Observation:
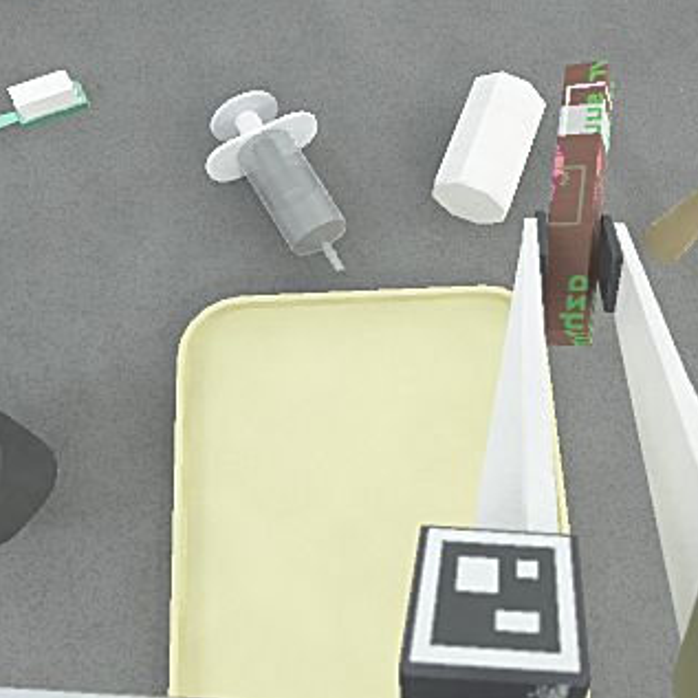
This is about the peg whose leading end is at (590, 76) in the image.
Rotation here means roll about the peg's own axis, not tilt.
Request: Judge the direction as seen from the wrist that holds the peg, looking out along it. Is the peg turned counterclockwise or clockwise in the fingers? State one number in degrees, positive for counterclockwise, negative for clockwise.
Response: 19
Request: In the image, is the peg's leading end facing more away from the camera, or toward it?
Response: Away
